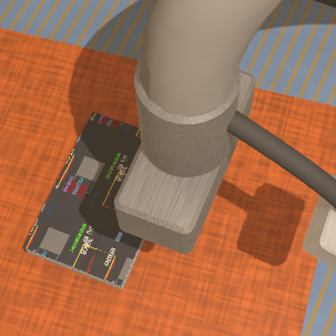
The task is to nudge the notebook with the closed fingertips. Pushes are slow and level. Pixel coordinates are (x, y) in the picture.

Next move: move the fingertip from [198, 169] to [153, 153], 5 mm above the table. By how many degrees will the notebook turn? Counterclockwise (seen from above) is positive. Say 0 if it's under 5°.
15
